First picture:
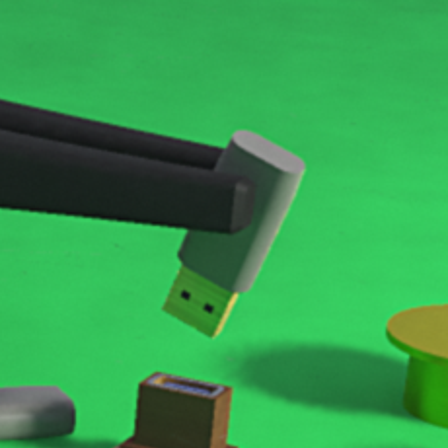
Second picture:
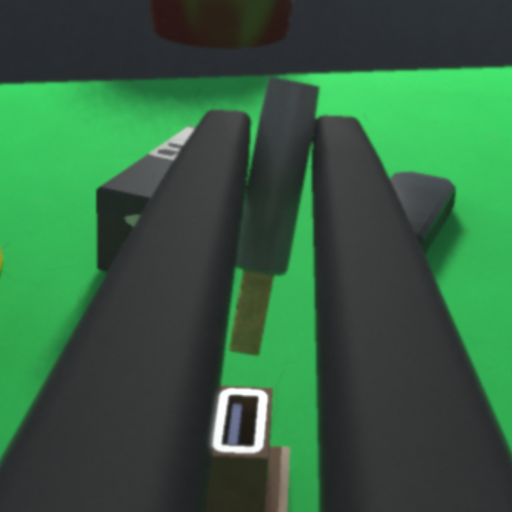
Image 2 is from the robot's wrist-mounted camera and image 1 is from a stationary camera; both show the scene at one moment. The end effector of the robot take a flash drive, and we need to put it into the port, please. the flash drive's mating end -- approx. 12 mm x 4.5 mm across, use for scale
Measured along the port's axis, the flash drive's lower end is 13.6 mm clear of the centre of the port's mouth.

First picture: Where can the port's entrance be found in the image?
[185, 385]
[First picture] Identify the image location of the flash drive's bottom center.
[191, 320]
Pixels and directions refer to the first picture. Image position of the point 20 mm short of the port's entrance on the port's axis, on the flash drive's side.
[195, 289]
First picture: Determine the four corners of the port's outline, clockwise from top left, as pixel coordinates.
[151, 382], [161, 375], [219, 387], [210, 394]
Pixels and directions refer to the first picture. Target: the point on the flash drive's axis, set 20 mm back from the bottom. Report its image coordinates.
[228, 238]
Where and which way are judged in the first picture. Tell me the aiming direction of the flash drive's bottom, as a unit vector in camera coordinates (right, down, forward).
[-0.26, 0.71, 0.65]
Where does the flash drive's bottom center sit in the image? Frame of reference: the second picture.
[244, 344]
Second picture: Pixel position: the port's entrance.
[240, 419]
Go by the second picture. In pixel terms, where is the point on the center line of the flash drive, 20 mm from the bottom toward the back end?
[269, 213]
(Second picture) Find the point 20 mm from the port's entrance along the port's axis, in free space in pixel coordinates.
[245, 306]
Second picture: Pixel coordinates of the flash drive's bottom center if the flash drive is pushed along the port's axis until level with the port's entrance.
[241, 420]
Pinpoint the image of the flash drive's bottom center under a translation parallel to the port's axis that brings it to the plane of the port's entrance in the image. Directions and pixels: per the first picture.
[184, 385]
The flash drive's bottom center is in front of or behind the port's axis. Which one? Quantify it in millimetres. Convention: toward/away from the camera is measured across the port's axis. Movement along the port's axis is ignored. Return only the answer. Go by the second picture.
0.2 mm in front
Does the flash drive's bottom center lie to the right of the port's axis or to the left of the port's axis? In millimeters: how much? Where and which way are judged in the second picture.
0.1 mm right
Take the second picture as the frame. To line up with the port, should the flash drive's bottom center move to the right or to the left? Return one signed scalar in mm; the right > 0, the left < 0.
-0.1
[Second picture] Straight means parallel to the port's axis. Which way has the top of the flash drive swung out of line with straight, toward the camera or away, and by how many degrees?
Away from the camera, 20°
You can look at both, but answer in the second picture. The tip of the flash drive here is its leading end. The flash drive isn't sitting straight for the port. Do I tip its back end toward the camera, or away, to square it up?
Toward
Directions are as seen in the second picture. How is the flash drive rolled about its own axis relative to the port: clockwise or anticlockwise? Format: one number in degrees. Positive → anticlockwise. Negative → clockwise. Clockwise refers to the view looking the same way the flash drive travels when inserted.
1
